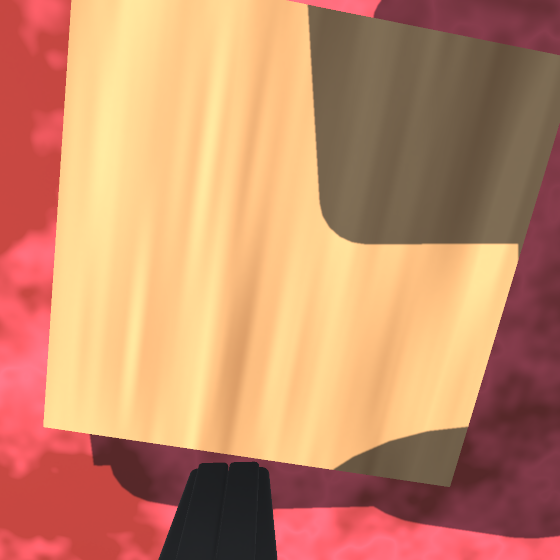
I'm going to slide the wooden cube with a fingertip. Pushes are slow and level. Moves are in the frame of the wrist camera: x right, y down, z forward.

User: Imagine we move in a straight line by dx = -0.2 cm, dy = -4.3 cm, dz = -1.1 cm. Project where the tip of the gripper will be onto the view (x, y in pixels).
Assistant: (212, 309)

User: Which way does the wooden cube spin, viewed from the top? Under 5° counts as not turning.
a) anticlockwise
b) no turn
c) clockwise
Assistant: c
